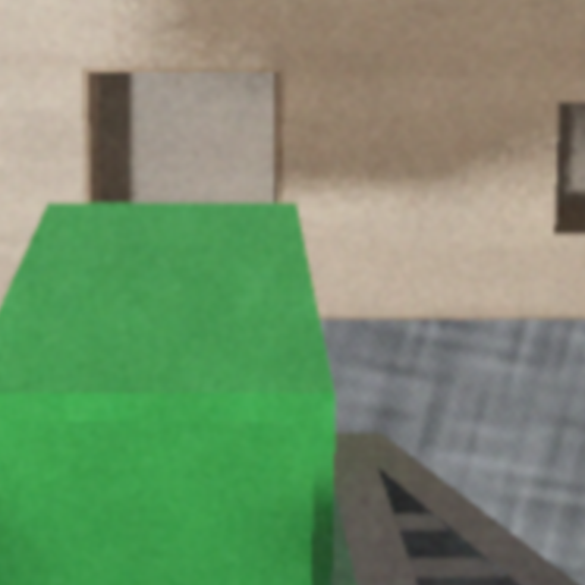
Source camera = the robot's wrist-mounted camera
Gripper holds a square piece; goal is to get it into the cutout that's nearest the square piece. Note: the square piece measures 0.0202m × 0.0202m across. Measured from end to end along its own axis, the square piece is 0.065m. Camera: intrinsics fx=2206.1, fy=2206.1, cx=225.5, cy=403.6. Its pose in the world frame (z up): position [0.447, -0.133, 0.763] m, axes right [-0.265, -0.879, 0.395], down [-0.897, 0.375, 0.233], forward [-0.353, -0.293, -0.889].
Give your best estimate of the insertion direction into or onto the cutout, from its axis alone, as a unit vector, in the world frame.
[-0.11, -0.38, -0.92]

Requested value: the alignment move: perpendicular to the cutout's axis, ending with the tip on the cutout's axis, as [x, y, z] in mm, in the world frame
[-0.5, 0.9, -0.3]

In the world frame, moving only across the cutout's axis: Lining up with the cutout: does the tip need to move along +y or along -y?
+y

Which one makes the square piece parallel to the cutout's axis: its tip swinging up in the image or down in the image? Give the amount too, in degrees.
0 degrees

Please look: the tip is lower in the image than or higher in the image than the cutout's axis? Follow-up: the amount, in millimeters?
higher, 0.8 mm

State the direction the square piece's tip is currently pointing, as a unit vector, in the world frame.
[-0.11, -0.38, -0.92]

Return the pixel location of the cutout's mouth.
[183, 168]

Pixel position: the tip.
[173, 320]

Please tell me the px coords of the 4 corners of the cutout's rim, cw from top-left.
[87, 73], [278, 73], [277, 261], [90, 261]

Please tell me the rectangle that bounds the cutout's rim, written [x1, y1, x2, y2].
[87, 73, 278, 261]

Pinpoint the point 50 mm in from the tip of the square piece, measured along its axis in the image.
[156, 498]

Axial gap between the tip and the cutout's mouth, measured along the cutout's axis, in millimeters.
Unclear when looking along the axis: probably 77 to 105 mm. A side view would help.

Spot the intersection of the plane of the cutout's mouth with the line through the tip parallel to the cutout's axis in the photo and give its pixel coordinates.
[190, 162]

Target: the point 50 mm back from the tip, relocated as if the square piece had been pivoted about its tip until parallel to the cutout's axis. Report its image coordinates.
[154, 498]

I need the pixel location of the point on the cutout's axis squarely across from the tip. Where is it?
[163, 329]
